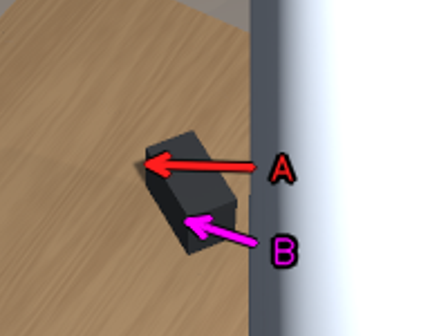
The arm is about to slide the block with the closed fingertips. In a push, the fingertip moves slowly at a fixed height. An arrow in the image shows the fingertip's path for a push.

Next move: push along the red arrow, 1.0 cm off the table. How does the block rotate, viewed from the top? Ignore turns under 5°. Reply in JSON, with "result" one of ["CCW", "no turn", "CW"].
{"result": "CCW"}

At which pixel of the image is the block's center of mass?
(190, 192)

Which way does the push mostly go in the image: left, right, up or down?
left

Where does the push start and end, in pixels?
From (251, 167) to (149, 164)
